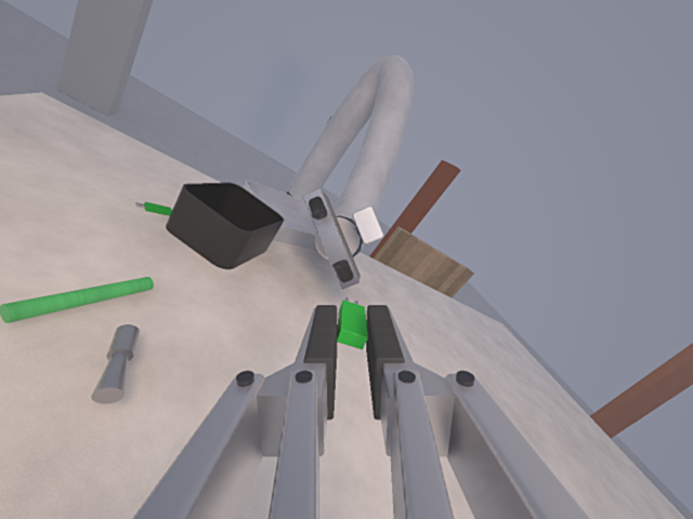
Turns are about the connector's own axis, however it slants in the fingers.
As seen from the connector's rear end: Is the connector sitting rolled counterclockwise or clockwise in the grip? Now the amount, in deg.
clockwise, 19°
